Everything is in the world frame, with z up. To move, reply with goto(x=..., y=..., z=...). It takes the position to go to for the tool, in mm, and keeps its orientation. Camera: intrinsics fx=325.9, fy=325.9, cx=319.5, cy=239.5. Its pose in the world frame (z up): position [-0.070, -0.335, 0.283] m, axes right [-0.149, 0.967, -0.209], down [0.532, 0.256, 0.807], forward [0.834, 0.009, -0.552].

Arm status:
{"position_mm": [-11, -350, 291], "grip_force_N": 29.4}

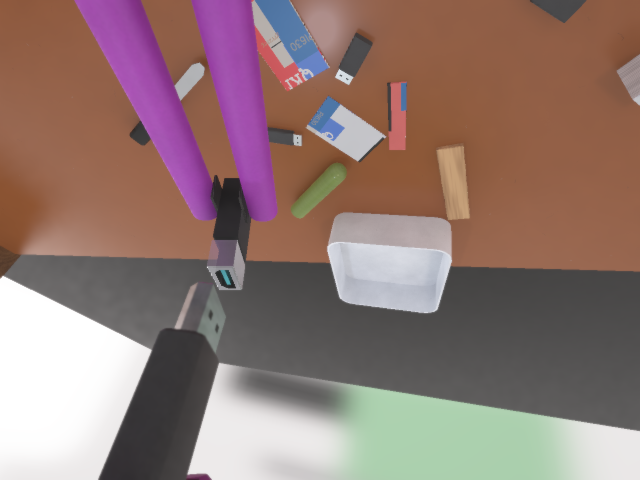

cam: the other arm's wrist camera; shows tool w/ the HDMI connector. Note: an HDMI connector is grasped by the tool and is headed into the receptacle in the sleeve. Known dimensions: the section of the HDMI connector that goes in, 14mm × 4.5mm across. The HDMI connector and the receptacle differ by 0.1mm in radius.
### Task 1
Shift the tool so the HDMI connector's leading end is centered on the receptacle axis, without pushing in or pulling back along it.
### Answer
goto(x=30, y=-354, z=292)
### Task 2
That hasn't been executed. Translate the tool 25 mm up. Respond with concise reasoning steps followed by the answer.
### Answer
Now at [-11, -350, 291]
Move by [0, 0, 25]
x: -11 + 0 = -11
y: -350 + 0 = -350
z: 291 + 25 = 316
Final answer: goto(x=-11, y=-350, z=316)
